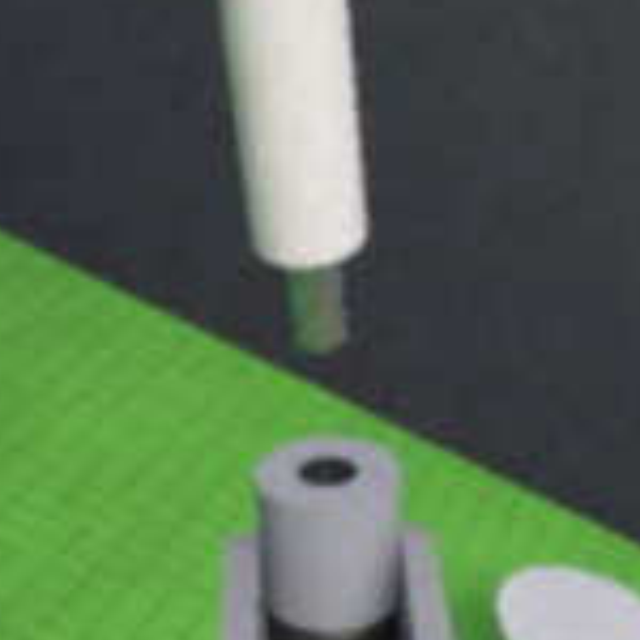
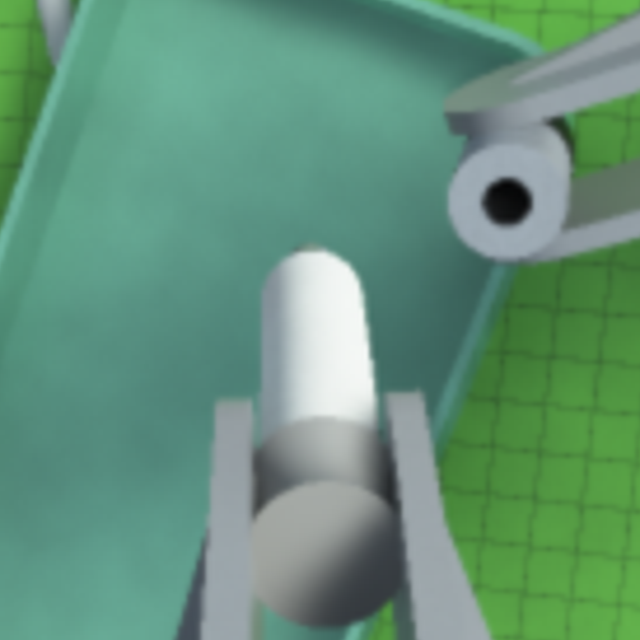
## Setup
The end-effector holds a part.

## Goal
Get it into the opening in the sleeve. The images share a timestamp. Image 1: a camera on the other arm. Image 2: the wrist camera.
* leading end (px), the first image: (320,338)
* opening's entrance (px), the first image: (327,471)
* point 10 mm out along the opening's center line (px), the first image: (323,368)
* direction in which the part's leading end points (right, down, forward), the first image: [0.10, 0.70, 0.71]
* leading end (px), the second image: (309,263)
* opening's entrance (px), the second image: (507,202)
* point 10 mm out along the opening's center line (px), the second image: (501,229)
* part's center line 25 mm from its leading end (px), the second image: (314,345)
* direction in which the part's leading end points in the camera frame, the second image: [0.00, -0.45, 0.89]
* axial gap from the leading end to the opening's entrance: 2.2 mm
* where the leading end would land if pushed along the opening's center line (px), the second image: (312,257)
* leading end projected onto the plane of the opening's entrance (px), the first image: (321,358)

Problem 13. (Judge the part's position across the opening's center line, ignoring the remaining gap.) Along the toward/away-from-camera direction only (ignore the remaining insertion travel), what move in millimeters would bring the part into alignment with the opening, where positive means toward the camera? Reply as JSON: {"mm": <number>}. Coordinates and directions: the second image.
{"mm": 13.9}

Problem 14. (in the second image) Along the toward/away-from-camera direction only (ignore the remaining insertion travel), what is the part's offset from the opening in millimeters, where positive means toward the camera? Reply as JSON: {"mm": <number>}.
{"mm": -13.9}

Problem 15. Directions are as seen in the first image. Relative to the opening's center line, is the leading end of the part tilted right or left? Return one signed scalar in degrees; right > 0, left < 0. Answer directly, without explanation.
4

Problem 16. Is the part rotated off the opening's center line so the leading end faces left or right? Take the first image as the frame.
right
